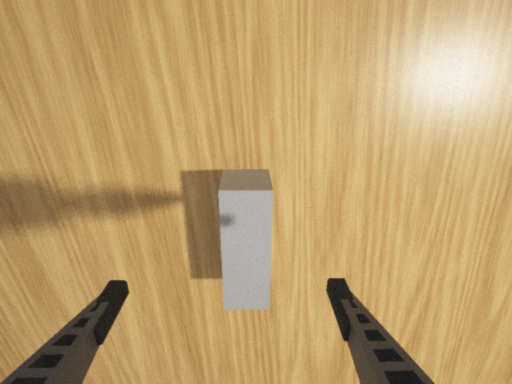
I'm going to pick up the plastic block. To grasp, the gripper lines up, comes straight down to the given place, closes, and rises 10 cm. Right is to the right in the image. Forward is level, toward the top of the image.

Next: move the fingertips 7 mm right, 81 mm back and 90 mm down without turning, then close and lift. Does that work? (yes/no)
yes
